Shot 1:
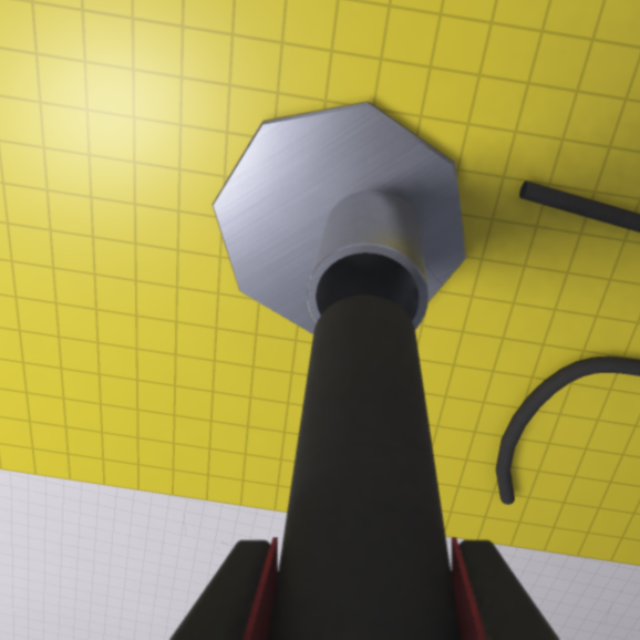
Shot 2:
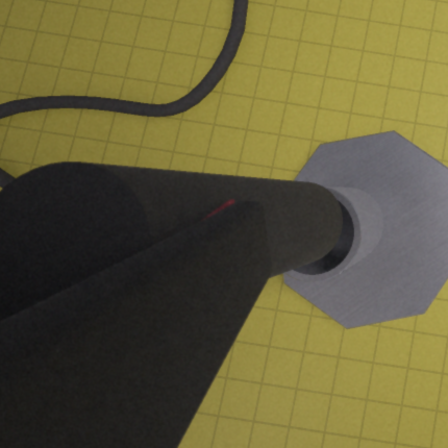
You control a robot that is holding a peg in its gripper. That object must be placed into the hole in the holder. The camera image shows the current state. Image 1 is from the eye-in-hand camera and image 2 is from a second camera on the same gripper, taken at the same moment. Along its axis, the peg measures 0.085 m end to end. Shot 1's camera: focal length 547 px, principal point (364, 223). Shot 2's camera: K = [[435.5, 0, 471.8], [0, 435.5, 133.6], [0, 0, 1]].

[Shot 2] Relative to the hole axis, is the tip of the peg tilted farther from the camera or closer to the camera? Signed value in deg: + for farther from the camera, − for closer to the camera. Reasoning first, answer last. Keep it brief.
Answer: If it were straight, the peg would be seen about 20° from end-on
It's seen about 22° from end-on
Its tail end leans 22 - 20 = 2° farther from the camera, so its tip points closer to the camera
So: -2
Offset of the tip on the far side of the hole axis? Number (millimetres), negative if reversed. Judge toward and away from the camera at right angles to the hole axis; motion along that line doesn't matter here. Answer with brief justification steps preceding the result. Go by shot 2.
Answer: Shot 2: tip at (302, 222), hole at (314, 233)
Shot 1: tip at (364, 339), hole at (367, 299)
Let g be the gap along the axis, d the offset away from shot 2's camera, and s the offset downward in shot 2
s ≈ -4.7 mm
In shot 2 it looks 2.6 mm out along the axis: 0.32 g + 0.95 d + 0.04 s = 2.6
In shot 1 it looks 10.5 mm out along the axis: 0.51 g - 0.26 d - 0.82 s = 10.5
Solving: g = 12.4 mm, d = -1.2 mm
So: -1.2
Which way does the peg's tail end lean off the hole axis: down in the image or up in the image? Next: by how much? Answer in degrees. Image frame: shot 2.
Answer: up, 1°
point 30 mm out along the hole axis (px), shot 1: (361, 367)
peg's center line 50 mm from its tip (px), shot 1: (364, 507)
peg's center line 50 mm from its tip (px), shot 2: (209, 235)
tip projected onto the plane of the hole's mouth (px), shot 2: (315, 219)
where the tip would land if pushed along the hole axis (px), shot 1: (366, 314)
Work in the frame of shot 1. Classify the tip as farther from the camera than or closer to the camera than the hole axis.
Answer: farther
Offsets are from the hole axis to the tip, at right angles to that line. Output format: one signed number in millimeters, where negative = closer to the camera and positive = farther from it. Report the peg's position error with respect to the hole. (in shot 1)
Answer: 4.8
